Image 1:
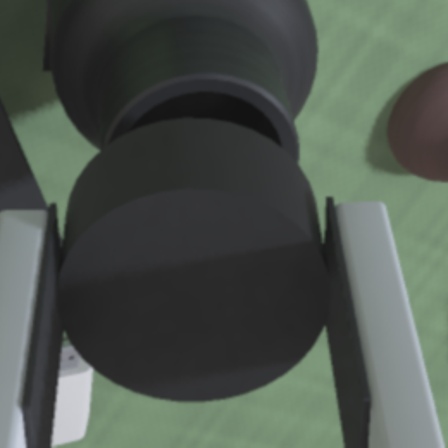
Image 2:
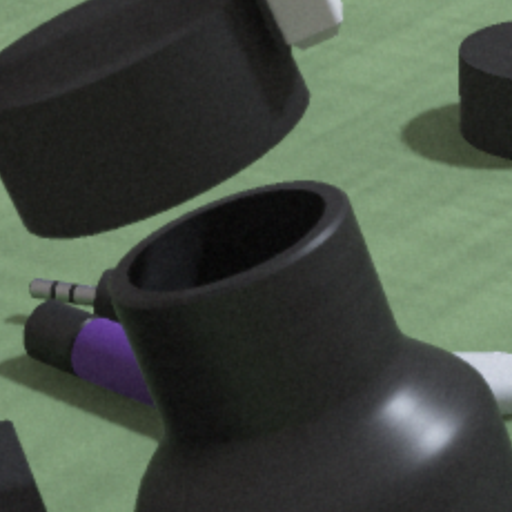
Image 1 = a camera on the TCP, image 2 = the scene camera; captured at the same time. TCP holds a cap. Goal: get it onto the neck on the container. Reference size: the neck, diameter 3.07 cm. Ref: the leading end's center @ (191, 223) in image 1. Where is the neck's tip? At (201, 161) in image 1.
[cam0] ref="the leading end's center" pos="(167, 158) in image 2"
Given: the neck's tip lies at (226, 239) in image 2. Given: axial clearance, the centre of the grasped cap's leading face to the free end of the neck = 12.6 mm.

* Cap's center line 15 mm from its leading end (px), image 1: (193, 291)
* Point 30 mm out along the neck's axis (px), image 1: (221, 289)
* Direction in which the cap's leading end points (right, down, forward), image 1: [-0.01, -0.48, 0.88]
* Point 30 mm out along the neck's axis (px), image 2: (135, 12)
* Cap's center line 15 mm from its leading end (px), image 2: (113, 46)
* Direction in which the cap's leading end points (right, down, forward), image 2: [0.39, 0.87, 0.31]
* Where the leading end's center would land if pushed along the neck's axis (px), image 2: (205, 252)
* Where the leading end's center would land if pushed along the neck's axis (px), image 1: (185, 173)

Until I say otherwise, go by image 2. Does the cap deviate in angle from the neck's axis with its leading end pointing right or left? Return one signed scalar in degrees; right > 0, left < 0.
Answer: +4

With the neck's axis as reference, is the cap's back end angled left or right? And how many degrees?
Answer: Left, 4 degrees

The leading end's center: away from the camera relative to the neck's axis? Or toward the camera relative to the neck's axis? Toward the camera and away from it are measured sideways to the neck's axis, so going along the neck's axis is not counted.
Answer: Toward

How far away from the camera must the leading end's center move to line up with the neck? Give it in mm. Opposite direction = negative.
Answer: +1.6

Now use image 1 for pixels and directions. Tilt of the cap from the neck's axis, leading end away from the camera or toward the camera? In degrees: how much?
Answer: 0 degrees
